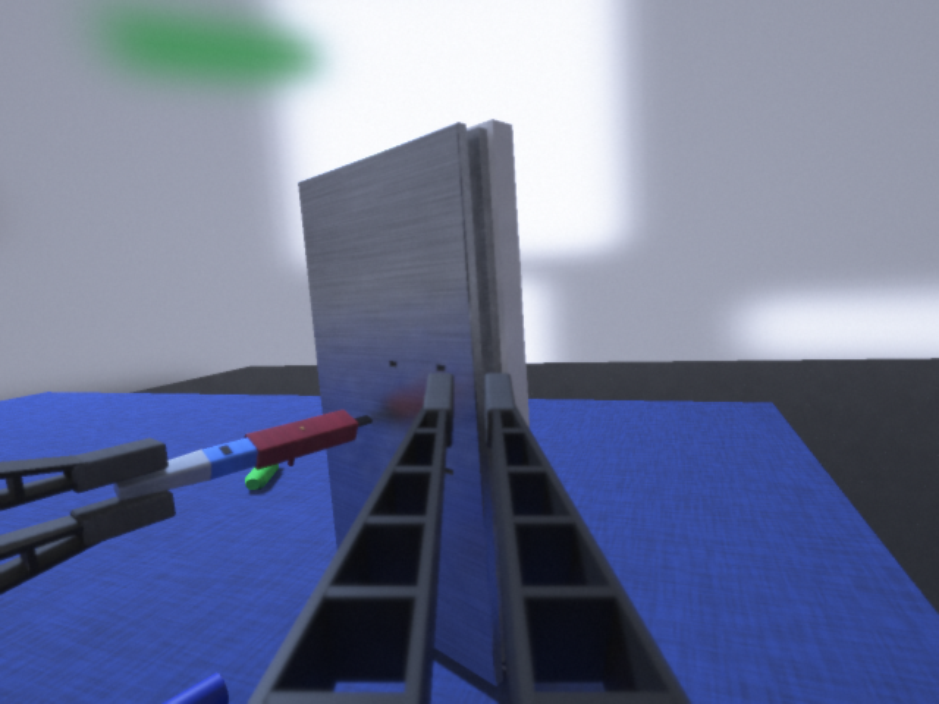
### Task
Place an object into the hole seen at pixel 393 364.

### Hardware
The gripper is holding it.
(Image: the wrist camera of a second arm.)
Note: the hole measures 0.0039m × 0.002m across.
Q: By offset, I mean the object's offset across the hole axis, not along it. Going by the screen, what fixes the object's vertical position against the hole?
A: Bring it higher
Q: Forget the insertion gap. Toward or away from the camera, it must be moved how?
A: Toward the camera
